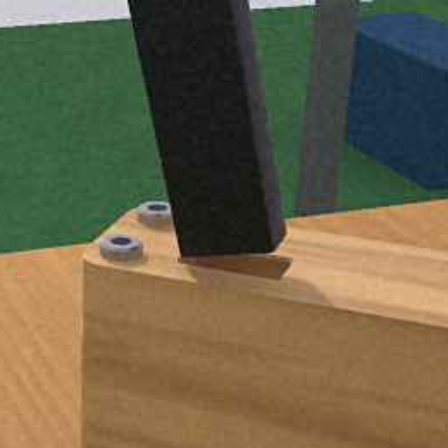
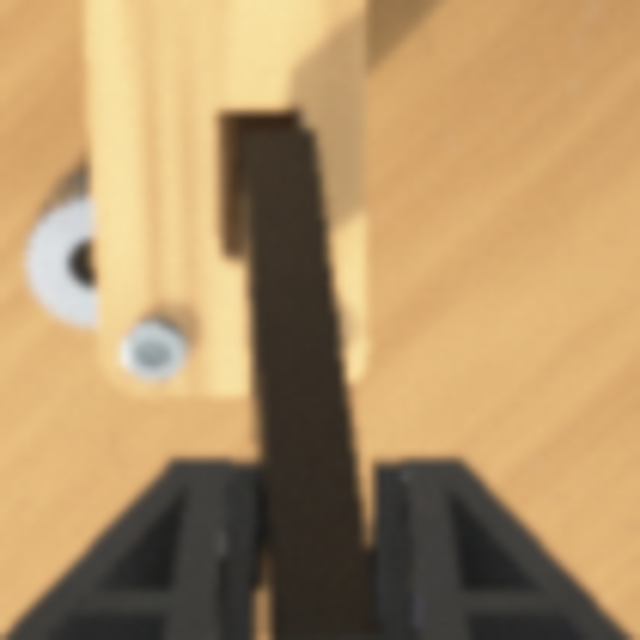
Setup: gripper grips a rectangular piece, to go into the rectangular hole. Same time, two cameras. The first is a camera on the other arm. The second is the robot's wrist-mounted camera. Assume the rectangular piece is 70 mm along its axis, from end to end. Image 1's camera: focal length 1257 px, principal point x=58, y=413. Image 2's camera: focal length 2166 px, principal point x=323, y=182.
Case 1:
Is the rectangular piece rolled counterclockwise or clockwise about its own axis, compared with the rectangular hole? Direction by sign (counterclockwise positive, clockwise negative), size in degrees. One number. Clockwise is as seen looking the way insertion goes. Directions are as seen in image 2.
-1

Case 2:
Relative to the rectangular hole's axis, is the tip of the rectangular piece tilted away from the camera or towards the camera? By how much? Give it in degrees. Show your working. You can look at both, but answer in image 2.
If it were straight, the rectangular piece would be seen about 17° from end-on
It's seen about 31° from end-on
Its tail end leans 31 - 17 = 14° away from the camera, so its tip points towards the camera
Final answer: Towards, 14 deg

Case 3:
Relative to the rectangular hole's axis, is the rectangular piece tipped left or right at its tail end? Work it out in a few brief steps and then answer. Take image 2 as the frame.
Tip at x=278, y=195
50 mm back along its center line: x=311, y=534
If it were straight, that would be at x=265, y=399
The difference has a component of 57.2 px right
At about 13.48 px/mm, that's 57.2 / 13.48 = 4.2 mm
Its tail end leans asin(4.2 / 50) = 5° that way, so its tip points left
Final answer: Right

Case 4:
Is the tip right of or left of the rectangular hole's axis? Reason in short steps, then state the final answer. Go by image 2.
Tip at x=278, y=195, rectangular hole at x=262, y=185
Gap along the axis ≈ 3.0 mm
Pushed straight in, it lands at x=279, y=186
Its miss has a component of 17.2 px right
Scale that way ≈ 10.37 px/mm
Offset = 17.2 / 10.37 = 1.7 mm
Final answer: Right
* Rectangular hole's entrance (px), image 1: x=236, y=260
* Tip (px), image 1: x=233, y=245
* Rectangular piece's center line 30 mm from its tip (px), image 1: x=195, y=39
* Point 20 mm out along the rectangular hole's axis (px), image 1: x=246, y=127
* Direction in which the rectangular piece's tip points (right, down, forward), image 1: [0.23, 0.86, 0.45]
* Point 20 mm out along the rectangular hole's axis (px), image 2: x=256, y=252
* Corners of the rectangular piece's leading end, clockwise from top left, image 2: x=240, y=130, x=316, y=128, x=315, y=258, x=242, y=260
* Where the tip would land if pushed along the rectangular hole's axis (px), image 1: x=232, y=264

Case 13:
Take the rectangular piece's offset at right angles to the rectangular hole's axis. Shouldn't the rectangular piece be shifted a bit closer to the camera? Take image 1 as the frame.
No

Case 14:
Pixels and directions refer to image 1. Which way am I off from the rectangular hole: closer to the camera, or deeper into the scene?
Closer to the camera.
